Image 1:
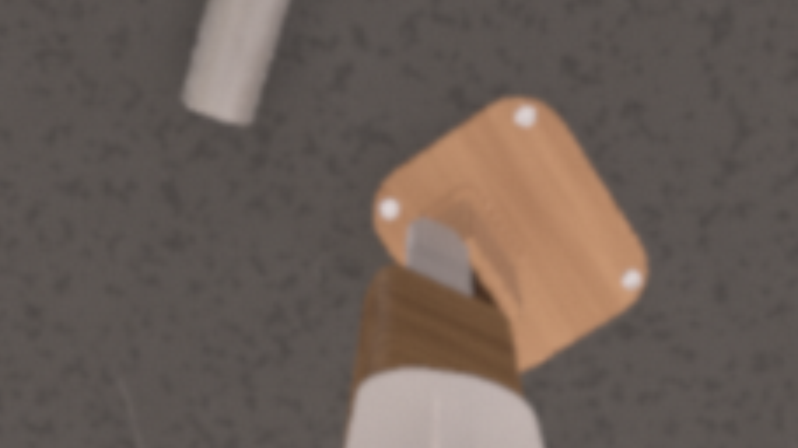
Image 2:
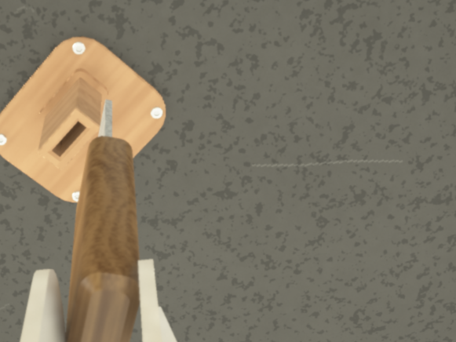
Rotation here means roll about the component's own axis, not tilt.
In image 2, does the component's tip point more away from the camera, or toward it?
Away

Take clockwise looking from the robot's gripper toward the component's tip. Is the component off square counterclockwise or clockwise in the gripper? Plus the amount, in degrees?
Clockwise, 17 degrees

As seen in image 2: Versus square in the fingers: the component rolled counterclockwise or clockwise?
Clockwise

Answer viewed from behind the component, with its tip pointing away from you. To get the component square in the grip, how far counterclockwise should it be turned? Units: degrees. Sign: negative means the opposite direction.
17

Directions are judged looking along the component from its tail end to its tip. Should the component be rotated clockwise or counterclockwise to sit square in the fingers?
Counterclockwise
